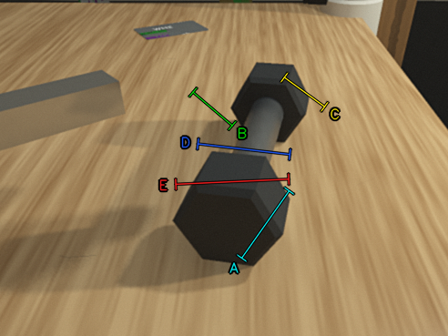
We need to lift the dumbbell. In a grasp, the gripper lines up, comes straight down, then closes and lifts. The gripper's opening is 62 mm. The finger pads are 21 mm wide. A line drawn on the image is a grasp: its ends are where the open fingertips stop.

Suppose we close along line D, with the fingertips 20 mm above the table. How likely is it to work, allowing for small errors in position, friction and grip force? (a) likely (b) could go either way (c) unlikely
a
